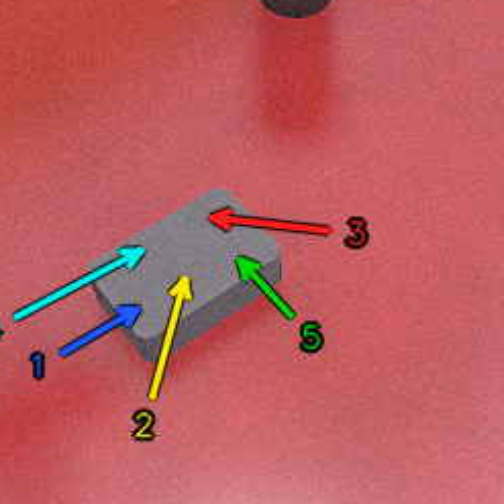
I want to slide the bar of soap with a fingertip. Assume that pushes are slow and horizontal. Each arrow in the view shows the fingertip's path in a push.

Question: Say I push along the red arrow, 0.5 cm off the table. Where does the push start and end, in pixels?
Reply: From [327, 230] to [212, 217]

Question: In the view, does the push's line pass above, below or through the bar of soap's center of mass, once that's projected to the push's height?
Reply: Above it

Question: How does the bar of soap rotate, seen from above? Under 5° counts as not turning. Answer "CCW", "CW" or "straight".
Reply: CCW
